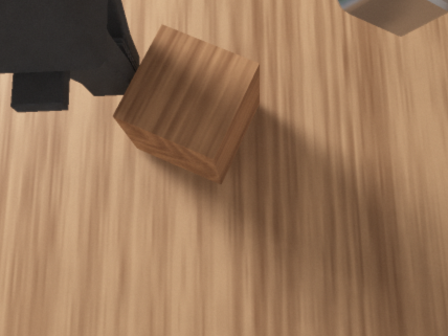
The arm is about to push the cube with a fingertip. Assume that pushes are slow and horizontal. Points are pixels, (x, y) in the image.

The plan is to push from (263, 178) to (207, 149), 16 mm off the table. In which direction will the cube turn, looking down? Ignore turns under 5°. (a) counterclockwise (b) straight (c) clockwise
c

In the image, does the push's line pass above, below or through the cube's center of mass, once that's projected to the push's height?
Below it

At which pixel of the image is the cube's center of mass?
(193, 109)
